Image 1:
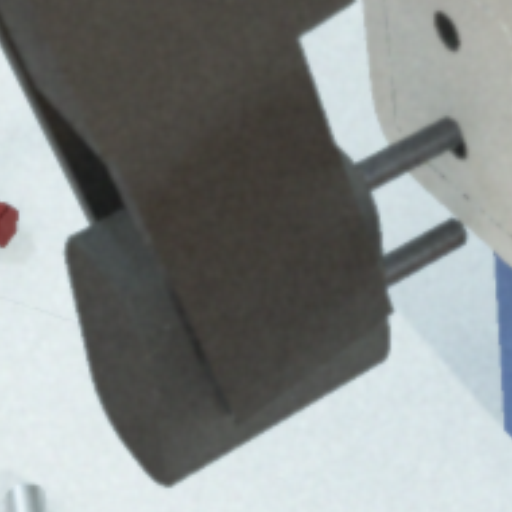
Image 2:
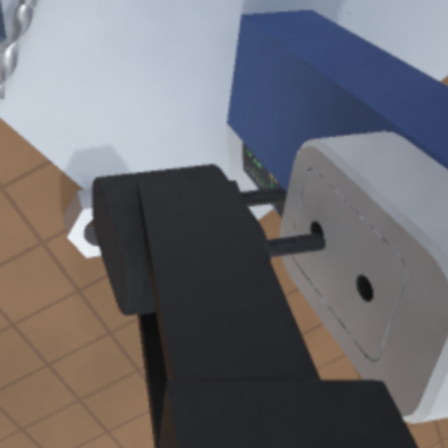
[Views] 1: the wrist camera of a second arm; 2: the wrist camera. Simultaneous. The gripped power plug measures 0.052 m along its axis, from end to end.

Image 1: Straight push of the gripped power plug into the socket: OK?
No. Shift the gripped power plug 12 mm up in the image and 12 mm closer to the camera. Then push it straight in.
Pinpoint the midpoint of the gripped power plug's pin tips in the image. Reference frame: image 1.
(457, 180)
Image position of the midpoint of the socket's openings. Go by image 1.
(450, 87)
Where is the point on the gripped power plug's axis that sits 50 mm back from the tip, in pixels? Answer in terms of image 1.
(131, 358)
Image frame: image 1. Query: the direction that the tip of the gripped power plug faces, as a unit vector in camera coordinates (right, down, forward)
[0.75, -0.38, 0.54]
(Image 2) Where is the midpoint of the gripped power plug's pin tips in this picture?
(301, 216)
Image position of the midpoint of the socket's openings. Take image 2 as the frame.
(339, 258)
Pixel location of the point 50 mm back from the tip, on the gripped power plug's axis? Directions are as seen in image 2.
(115, 240)
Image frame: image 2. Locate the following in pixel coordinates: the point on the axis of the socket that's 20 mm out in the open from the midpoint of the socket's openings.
(260, 270)
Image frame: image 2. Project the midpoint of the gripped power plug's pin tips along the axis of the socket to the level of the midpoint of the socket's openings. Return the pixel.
(302, 216)
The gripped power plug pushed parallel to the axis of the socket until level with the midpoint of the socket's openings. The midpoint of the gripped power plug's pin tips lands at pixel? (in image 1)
(458, 180)
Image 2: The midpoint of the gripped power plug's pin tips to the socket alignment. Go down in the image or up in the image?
down
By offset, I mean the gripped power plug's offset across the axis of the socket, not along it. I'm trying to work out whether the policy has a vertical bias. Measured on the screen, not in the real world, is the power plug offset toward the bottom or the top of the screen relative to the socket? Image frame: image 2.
Top
